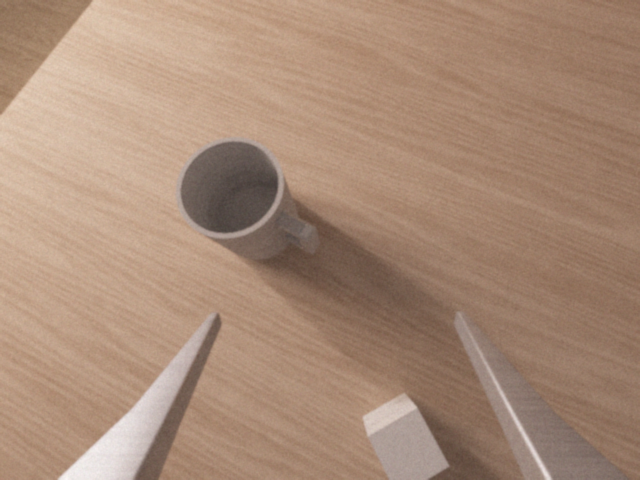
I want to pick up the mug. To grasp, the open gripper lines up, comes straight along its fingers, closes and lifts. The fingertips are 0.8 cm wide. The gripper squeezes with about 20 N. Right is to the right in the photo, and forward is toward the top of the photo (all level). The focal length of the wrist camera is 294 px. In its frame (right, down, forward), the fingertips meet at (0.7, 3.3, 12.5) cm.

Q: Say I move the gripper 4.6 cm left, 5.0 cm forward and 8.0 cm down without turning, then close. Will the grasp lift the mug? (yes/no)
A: no
